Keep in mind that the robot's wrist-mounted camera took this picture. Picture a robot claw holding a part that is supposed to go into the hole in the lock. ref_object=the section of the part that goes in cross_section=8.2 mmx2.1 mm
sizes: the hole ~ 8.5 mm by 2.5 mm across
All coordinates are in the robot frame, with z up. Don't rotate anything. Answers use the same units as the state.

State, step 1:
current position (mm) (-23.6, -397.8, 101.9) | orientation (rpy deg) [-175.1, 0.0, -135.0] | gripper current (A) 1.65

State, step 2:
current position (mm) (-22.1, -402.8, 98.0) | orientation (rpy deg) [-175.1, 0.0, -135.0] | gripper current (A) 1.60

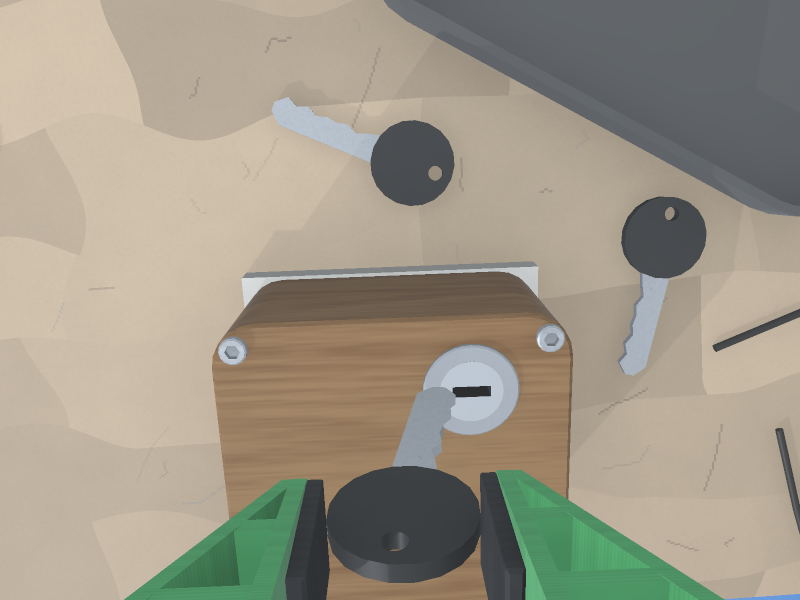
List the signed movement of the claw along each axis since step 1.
(1.5, -5.0, -3.9)
